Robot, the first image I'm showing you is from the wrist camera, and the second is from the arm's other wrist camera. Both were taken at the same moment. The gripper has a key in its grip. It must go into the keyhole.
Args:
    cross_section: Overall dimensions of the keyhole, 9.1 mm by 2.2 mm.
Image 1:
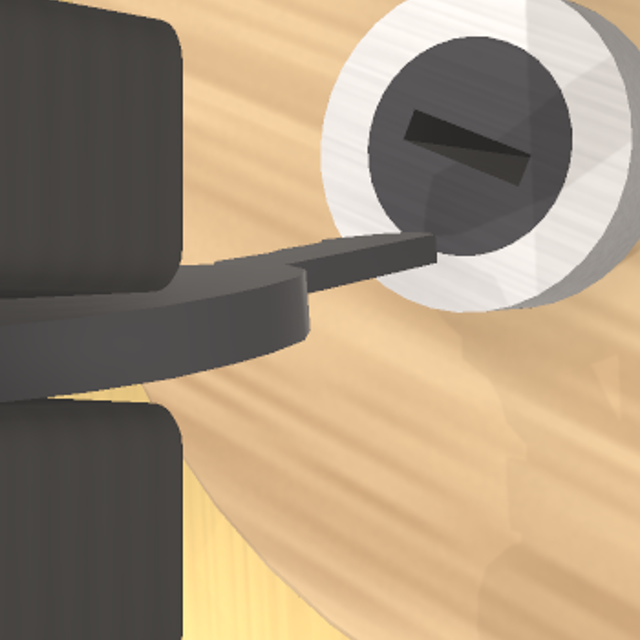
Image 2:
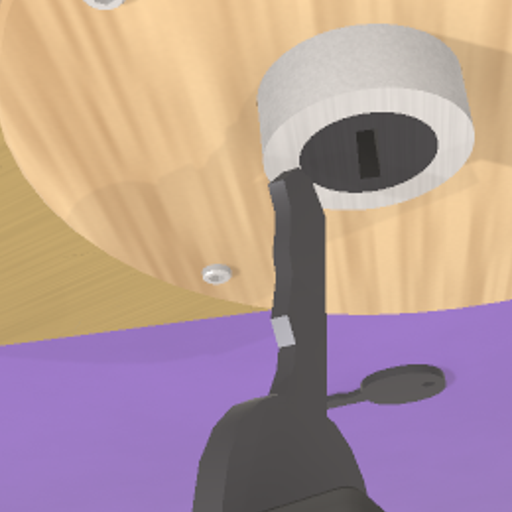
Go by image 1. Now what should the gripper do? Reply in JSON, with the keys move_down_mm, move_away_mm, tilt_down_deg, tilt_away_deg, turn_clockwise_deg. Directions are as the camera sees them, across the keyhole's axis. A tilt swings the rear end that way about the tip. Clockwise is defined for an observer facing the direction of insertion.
{"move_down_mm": -7.0, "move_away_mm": -3.4, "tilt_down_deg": -6, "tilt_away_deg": -1, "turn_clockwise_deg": 25}
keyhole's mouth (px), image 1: (465, 147)
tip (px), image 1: (397, 246)
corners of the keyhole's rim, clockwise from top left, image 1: (415, 109), (531, 154), (518, 186), (403, 139)
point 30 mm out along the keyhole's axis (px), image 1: (222, 112)
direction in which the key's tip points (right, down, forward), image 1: [0.59, -0.15, 0.79]
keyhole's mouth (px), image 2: (368, 154)
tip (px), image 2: (297, 175)
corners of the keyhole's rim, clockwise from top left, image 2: (355, 131), (377, 128), (380, 176), (360, 179)
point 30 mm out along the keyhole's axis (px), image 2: (410, 425)
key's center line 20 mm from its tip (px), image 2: (295, 355)
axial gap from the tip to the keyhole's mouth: 2 mm
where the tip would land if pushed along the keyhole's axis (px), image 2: (295, 158)
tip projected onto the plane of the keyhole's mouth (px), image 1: (411, 246)
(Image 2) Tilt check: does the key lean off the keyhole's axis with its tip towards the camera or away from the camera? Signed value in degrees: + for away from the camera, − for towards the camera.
-0.8
